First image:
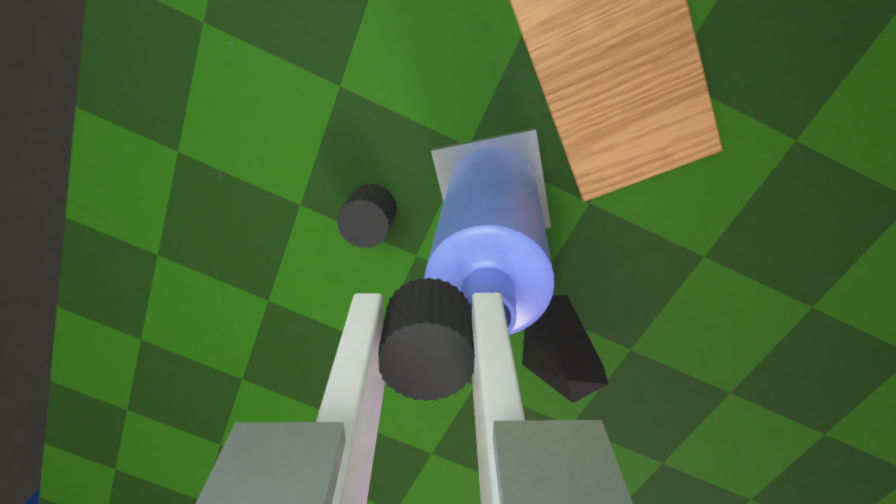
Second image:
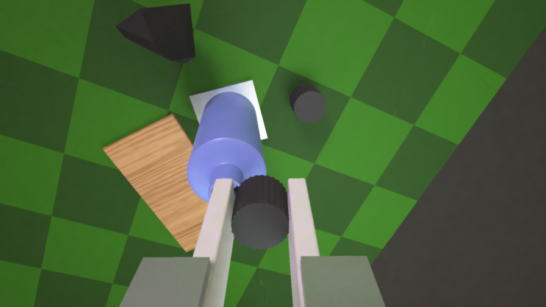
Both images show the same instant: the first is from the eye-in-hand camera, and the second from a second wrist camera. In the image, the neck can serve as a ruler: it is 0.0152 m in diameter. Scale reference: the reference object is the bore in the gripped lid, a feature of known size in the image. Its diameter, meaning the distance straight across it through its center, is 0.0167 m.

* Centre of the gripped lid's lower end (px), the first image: [428, 315]
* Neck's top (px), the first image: [487, 317]
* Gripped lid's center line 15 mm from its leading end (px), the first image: [426, 350]
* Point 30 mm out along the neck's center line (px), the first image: [483, 398]
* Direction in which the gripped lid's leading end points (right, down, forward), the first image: [-0.01, -0.45, 0.90]
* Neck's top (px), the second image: [226, 193]
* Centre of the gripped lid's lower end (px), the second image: [261, 197]
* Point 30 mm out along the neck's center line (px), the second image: [223, 241]
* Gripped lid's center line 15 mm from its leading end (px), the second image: [260, 219]
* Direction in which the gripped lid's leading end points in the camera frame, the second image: [-0.01, -0.45, 0.90]
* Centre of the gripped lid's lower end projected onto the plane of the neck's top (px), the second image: [261, 194]
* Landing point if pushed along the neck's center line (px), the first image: [429, 310]
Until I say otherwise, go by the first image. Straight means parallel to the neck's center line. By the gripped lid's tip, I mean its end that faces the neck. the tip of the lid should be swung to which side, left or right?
right
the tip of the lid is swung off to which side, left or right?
left
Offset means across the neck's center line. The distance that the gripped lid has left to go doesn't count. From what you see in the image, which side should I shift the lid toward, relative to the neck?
The right
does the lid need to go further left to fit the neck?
no
